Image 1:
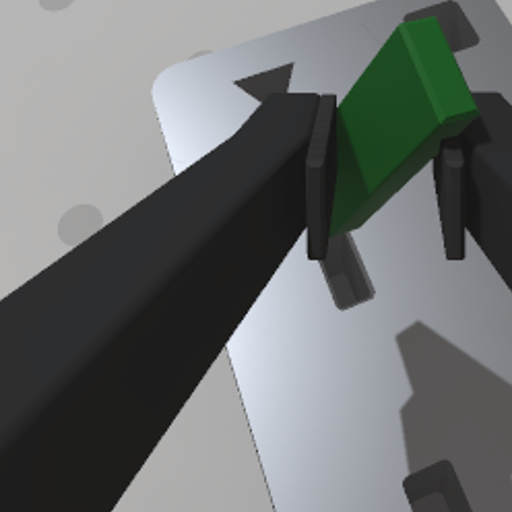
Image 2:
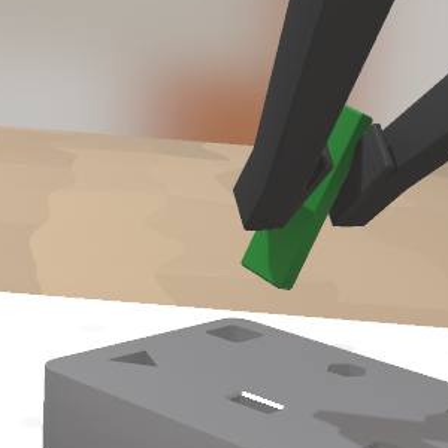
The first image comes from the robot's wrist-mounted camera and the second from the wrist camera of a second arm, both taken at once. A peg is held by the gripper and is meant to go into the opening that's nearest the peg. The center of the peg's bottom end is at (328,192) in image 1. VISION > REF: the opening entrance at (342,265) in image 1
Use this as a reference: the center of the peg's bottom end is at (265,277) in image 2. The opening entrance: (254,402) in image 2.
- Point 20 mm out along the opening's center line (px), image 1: (341,208)
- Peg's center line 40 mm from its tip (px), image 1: (438,68)
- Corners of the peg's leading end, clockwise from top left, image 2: (241,265), (252,267), (288,290), (278,288)
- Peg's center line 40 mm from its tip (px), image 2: (346,108)
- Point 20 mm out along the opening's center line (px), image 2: (261,317)
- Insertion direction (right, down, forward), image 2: [-0.11, 0.96, 0.26]
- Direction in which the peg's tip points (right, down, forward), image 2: [-0.44, 0.88, 0.18]
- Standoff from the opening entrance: 30 mm
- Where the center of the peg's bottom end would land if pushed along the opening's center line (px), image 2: (253,407)
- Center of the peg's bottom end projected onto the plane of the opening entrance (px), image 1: (332,282)
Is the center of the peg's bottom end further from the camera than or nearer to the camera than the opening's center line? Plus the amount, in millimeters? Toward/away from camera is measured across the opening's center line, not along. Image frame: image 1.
Nearer, 3 mm
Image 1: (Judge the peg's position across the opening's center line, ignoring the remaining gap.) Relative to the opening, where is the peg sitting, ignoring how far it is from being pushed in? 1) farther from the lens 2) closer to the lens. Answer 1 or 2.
2
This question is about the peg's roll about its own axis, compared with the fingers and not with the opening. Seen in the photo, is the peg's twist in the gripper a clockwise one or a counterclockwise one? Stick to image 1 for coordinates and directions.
It's a counterclockwise twist.
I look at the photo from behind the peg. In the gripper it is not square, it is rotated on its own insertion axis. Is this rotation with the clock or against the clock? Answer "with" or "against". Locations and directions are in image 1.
against
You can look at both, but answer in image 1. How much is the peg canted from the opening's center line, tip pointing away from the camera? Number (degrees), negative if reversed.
9.3
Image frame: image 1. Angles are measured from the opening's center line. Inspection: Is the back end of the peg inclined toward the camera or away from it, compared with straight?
The back end is inclined 9.3° toward the camera.
